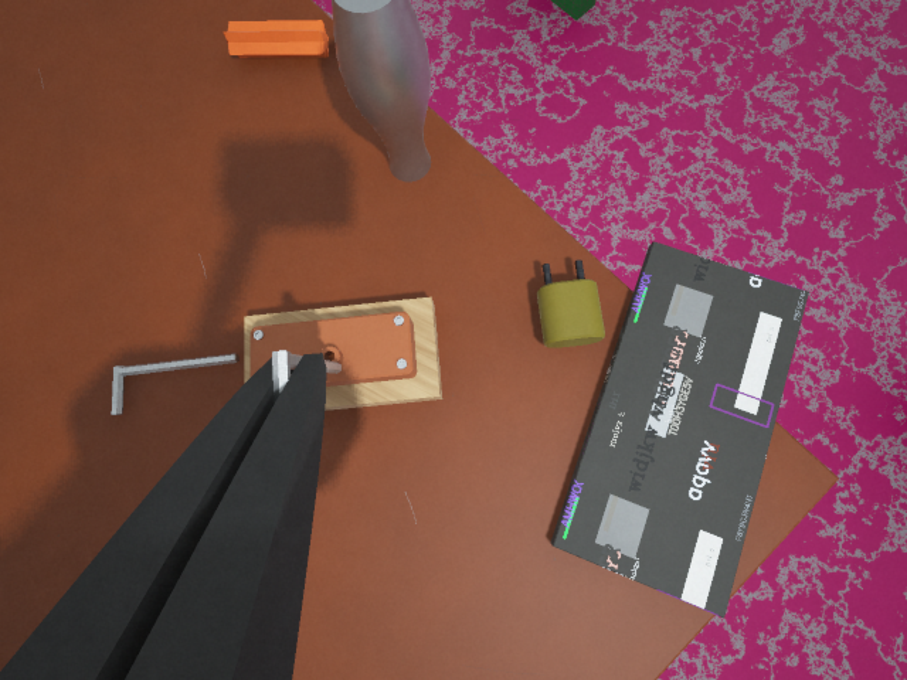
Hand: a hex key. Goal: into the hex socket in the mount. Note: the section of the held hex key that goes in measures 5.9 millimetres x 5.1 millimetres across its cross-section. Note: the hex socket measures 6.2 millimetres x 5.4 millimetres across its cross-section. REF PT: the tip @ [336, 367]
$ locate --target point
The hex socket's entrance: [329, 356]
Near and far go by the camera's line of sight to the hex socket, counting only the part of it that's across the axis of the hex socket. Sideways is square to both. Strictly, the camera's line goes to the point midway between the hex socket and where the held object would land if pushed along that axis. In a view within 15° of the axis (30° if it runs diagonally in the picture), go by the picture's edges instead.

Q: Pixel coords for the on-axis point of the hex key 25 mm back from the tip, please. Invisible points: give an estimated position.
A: [322, 365]
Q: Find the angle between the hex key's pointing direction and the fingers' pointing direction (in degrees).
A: 37
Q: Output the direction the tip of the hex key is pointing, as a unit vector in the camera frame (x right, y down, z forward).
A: [0.01, 0.10, 1.00]
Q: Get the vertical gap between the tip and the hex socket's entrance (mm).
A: 0.4
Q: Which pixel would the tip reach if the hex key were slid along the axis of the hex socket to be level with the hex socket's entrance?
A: [337, 368]
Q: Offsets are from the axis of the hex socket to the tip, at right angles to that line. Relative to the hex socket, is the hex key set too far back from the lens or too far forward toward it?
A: Too far forward toward the lens, 6.6 mm.
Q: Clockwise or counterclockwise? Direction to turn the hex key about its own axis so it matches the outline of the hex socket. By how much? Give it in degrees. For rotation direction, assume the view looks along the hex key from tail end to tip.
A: Can't tell exactly from this view: somewhere between 14 degrees clockwise and 16 degrees counterclockwise. A closer look or another angle would help.
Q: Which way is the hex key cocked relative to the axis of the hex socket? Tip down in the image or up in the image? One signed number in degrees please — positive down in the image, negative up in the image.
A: -5
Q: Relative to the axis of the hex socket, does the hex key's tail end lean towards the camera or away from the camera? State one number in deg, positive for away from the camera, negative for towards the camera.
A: -5
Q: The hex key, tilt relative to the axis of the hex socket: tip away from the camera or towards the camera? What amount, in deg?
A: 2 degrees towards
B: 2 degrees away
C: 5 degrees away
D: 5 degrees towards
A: C
